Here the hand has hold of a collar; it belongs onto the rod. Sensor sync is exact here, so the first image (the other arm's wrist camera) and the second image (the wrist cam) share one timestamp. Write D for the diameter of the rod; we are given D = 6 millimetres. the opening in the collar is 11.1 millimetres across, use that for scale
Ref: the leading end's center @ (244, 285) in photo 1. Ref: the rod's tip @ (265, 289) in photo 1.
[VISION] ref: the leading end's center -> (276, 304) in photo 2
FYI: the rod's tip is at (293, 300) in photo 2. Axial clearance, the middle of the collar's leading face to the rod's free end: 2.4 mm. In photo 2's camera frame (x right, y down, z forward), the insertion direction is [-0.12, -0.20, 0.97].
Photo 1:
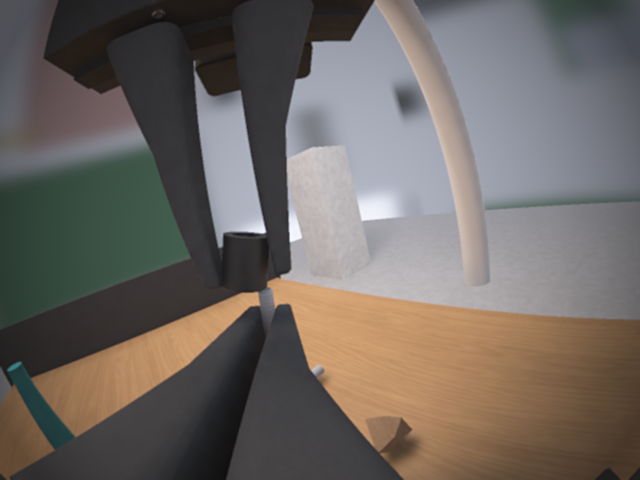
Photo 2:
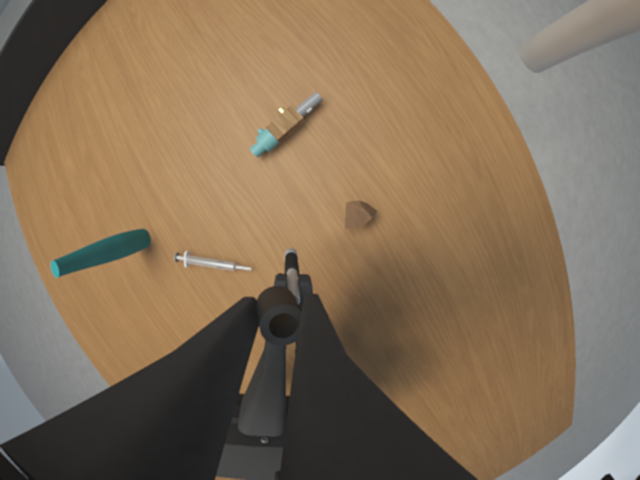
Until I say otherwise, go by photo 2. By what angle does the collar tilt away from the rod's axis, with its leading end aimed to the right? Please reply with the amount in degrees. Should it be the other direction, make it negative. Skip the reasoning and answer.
-10
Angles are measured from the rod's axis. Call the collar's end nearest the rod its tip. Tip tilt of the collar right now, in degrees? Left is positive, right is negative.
+10°
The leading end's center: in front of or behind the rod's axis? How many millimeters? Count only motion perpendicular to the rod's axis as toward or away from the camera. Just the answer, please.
Behind, 1.0 mm
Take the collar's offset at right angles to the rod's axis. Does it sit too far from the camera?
Yes.
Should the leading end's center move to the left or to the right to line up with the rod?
Right
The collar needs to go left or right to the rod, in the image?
Right
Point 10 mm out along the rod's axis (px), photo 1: (261, 264)
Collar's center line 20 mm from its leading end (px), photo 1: (246, 235)
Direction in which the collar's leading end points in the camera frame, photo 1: [-0.09, 0.99, 0.14]
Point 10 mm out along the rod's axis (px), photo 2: (294, 310)
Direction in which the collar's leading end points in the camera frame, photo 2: [-0.28, -0.19, 0.94]
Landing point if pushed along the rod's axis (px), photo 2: (276, 302)
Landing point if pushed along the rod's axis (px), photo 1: (245, 291)
